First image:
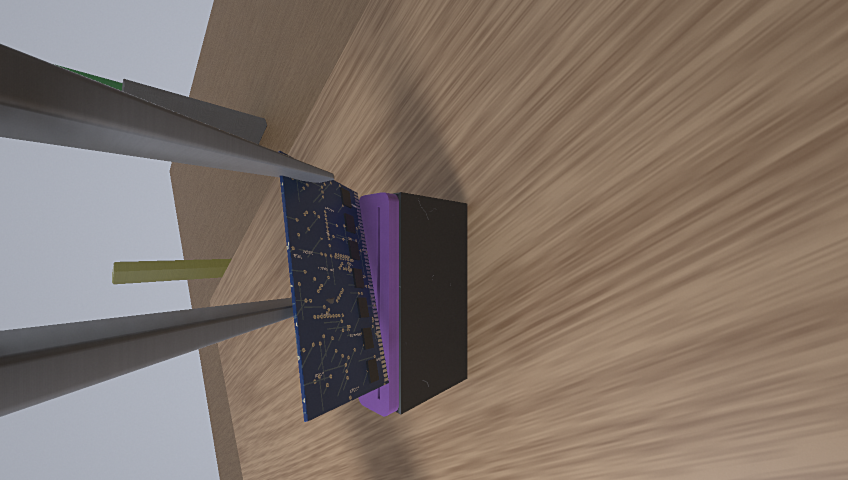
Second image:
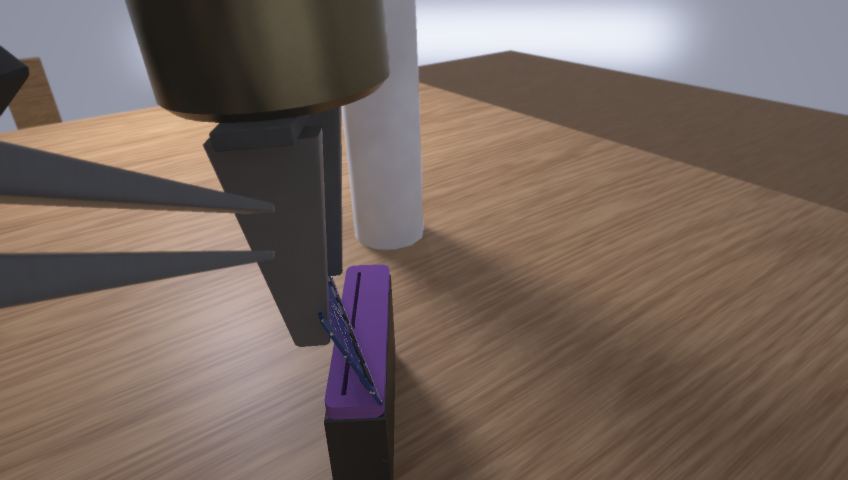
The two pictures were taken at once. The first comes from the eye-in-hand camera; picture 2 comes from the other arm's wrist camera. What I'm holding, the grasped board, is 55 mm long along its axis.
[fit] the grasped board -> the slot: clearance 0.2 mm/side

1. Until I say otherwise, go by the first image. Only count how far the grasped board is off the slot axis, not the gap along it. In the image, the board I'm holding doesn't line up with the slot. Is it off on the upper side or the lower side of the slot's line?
upper
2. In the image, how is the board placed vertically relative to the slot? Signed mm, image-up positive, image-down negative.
+11 mm
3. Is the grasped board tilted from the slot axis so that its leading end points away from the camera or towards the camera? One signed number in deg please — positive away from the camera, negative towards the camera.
21
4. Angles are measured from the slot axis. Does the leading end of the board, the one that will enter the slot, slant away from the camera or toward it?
away
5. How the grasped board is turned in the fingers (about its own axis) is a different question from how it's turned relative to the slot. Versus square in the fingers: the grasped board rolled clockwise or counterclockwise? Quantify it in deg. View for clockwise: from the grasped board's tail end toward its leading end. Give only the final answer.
Counterclockwise, 16 degrees
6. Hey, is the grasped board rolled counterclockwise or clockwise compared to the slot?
Counterclockwise
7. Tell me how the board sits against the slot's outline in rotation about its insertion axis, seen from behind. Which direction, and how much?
Counterclockwise, 18 degrees
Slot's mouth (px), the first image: (378, 302)
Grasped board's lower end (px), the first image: (371, 281)
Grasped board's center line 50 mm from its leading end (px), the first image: (300, 273)
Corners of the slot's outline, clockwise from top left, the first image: (377, 211), (379, 211), (379, 394), (377, 393)
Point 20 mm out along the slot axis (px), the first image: (345, 308)
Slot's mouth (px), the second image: (352, 324)
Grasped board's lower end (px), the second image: (352, 332)
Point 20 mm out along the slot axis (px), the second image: (349, 292)
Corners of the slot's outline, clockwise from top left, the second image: (357, 274), (360, 274), (346, 390), (341, 391)
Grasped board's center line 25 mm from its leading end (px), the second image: (330, 298)
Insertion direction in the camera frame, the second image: [0.02, 0.87, 0.49]
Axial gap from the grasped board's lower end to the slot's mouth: 4 mm
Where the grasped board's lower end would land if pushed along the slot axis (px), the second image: (353, 338)
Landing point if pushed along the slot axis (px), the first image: (376, 280)
